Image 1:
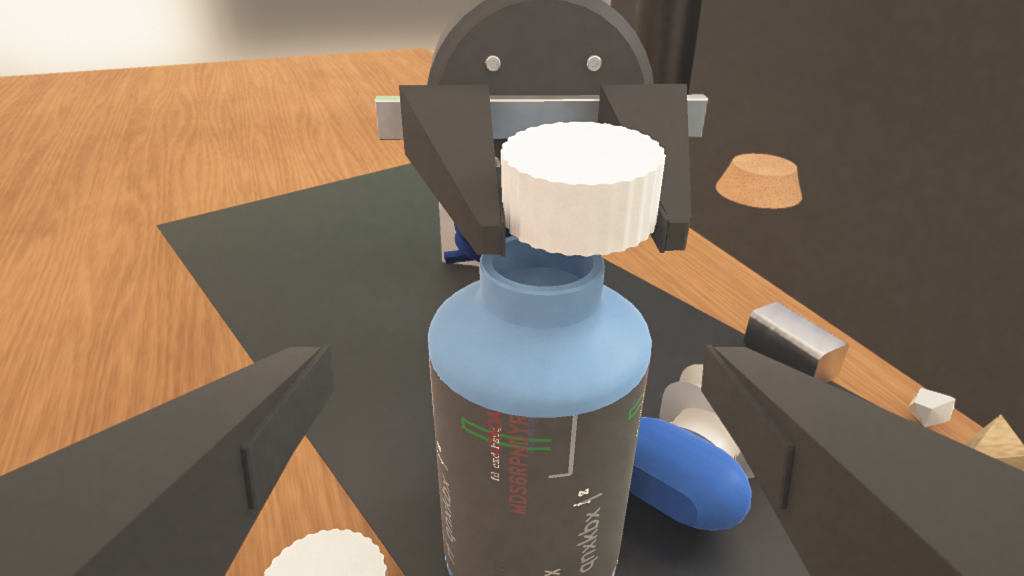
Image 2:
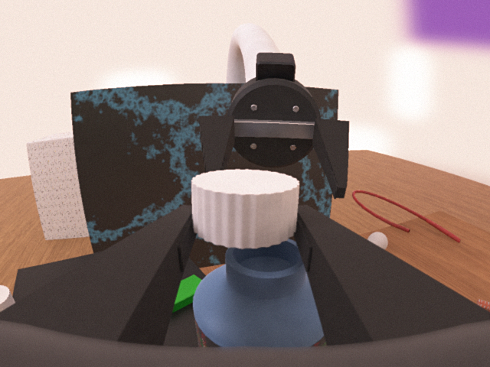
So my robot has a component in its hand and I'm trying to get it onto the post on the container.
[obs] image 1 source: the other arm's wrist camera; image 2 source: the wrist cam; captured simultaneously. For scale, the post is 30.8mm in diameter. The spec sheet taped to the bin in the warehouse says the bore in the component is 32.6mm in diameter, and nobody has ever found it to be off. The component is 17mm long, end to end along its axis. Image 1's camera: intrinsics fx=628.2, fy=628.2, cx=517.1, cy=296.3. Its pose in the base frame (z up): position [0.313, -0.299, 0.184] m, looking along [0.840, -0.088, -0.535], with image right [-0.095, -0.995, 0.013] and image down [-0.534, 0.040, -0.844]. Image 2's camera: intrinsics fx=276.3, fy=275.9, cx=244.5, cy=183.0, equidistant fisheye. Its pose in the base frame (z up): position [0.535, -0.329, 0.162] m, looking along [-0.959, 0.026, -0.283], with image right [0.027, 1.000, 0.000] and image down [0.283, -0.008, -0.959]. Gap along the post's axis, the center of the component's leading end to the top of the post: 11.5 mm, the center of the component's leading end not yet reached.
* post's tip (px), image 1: (542, 259)
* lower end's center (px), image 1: (578, 216)
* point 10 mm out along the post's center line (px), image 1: (543, 222)
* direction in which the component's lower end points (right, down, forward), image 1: [0.01, 0.82, 0.58]
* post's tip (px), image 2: (266, 252)
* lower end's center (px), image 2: (244, 225)
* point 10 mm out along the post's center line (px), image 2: (267, 228)
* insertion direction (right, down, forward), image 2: [0.00, 0.96, 0.28]
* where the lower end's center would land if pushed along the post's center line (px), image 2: (244, 253)
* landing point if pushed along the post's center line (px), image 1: (575, 258)
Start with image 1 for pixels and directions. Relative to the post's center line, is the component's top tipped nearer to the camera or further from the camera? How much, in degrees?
3° nearer
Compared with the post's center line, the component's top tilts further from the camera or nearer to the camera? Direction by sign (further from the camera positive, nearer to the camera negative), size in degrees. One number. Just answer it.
-3
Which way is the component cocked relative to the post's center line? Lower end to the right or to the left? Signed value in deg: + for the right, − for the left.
1
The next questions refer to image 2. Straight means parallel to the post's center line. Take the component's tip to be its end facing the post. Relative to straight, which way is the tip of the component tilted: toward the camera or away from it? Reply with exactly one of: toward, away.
toward
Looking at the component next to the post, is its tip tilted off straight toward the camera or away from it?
Its tip is tilted off toward the camera.
